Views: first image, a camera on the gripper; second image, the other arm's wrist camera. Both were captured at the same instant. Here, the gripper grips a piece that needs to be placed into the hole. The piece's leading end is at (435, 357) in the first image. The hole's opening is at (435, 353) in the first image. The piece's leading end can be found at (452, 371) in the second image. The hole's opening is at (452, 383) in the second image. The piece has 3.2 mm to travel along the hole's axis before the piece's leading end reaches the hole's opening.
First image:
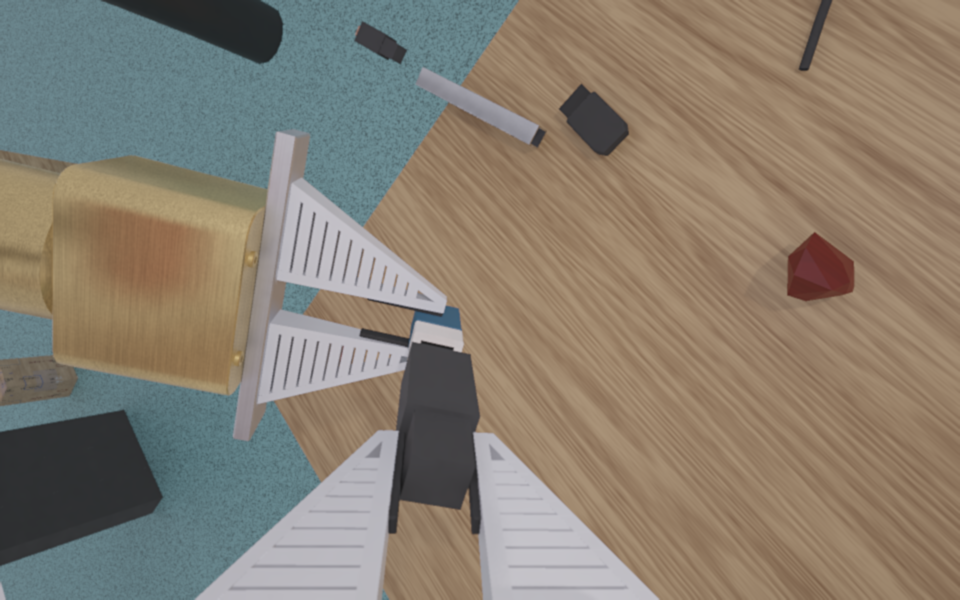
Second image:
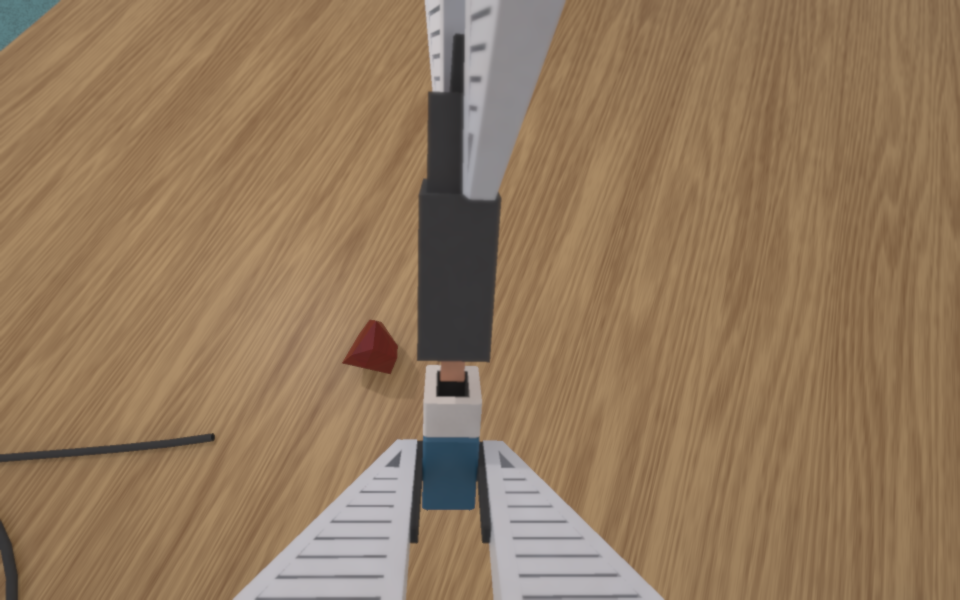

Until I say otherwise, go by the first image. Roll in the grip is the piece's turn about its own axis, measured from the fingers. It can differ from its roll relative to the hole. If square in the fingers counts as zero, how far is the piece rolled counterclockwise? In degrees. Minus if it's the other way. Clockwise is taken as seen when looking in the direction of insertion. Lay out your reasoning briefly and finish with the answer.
Across its tip, its midline runs from (422, 354) to (448, 360)
Square in the fingers, that would run from (422, 357) to (448, 357)
So it's rolled about 11° clockwise
Final answer: -11

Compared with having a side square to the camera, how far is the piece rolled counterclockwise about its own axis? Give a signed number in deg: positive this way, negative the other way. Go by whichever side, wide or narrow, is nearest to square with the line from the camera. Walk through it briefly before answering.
Across its tip, its midline runs from (422, 354) to (448, 360)
Square to the camera, that would run from (422, 357) to (448, 357)
So it's rolled about 15° clockwise
Final answer: -15

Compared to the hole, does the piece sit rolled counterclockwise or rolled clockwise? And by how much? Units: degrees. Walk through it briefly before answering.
Across its tip, its midline runs from (422, 354) to (448, 360)
Matched to the hole, that would run from (422, 354) to (448, 360)
So it's rolled about 0°
Final answer: 0°

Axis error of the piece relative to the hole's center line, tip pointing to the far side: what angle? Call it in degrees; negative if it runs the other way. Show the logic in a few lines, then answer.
If it were straight, the piece would be seen about 27° from end-on
It's seen about 27° from end-on
Its rear end leans 27 - 27 = 0°
Final answer: 0
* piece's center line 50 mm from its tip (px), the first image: (436, 458)
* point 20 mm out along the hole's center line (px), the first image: (435, 385)
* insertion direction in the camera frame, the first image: [-0.07, -0.35, 0.93]
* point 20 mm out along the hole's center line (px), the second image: (455, 302)
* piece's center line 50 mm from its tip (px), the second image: (461, 139)
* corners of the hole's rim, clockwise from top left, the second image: (438, 371), (465, 372), (467, 396), (438, 395)
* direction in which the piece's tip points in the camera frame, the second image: [-0.05, 0.93, 0.38]
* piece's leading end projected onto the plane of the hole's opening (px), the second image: (451, 383)
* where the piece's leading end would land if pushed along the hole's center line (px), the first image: (435, 353)

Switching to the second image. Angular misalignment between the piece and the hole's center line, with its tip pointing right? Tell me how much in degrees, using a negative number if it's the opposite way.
0
